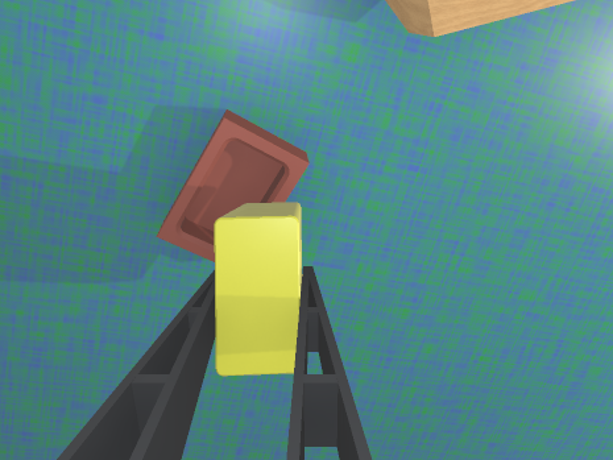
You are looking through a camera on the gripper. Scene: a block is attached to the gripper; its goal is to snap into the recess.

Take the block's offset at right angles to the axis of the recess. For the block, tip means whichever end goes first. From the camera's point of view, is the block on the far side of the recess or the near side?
The far side
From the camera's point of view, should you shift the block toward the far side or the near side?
The near side
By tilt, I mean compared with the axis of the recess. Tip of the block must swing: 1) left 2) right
1
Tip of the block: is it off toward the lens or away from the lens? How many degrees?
Away from the lens, 21°
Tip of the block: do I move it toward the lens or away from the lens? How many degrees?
Toward the lens, 21°
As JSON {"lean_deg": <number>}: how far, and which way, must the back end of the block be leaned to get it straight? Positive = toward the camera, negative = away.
{"lean_deg": -21}
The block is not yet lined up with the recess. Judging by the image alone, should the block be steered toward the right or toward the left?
Toward the left
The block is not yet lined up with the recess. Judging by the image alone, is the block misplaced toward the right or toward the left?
Toward the right
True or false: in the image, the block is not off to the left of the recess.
True
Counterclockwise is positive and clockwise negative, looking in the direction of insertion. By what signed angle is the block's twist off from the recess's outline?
+31°
